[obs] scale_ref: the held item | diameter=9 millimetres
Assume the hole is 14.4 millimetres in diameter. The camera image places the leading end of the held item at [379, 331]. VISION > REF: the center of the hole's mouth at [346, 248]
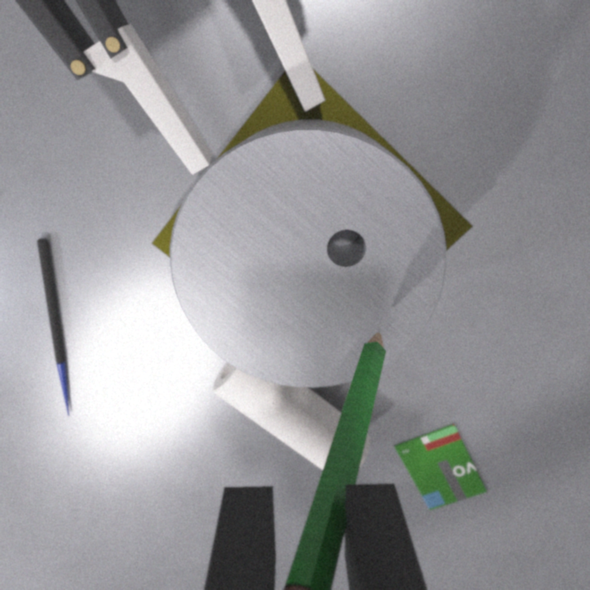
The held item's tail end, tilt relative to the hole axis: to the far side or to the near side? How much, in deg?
5° to the near side
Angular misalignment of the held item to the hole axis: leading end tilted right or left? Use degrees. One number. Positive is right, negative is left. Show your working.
Leading end at [379, 331]
50 mm back along its center line: [357, 411]
If it were straight, that would be at [402, 417]
The difference has a component of 43.0 px left
At about 3.65 px/mm, that's 43.0 / 3.65 = 11.8 mm
Its tail end leans asin(11.8 / 50) = 14° that way, so its leading end points right
Answer: +14
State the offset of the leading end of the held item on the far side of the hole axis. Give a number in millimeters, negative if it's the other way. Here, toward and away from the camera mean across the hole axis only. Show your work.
Leading end at [379, 331], hole at [346, 248]
Gap along the axis ≈ 7.6 mm
Pushed straight in, it lands at [376, 321]
Its miss has a component of 78.1 px to the far side
Scale that way ≈ 2.42 px/mm
Offset = 78.1 / 2.42 = 32.3 mm
Answer: +32.3
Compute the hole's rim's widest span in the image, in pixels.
40
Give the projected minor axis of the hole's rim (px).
37
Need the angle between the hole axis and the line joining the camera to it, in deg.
18
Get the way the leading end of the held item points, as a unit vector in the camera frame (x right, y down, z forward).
[0.29, -0.37, 0.88]
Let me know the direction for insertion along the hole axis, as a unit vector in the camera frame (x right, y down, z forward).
[0.05, -0.40, 0.92]
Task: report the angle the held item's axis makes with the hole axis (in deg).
14
